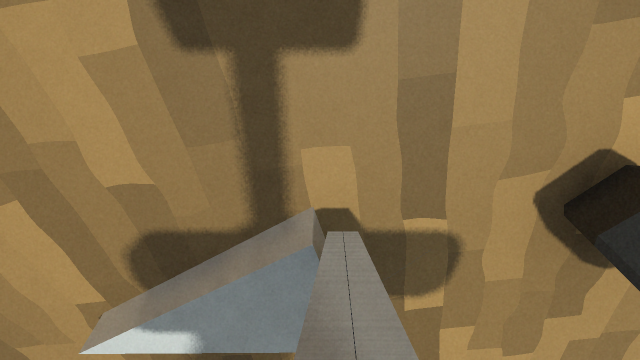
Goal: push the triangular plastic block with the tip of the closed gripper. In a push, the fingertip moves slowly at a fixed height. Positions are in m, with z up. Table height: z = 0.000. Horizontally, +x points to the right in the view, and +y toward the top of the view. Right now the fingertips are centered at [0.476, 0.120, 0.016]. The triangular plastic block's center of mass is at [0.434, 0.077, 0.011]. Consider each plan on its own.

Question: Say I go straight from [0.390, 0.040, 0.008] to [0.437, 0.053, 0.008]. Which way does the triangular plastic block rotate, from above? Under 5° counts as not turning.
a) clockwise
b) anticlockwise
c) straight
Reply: c

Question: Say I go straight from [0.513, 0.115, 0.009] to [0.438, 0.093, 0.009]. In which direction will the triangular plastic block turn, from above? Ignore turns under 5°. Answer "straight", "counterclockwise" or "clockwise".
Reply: counterclockwise

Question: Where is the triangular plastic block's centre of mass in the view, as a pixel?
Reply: [248, 302]

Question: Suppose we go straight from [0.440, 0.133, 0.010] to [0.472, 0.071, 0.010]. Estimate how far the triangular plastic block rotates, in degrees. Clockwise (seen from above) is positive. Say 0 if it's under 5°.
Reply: 49

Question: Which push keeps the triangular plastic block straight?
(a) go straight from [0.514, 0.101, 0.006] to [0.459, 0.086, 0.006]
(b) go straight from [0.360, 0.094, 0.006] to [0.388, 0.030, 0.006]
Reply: (a)

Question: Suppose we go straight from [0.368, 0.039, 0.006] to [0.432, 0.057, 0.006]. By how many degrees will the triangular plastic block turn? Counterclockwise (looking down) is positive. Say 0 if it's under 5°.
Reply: 0
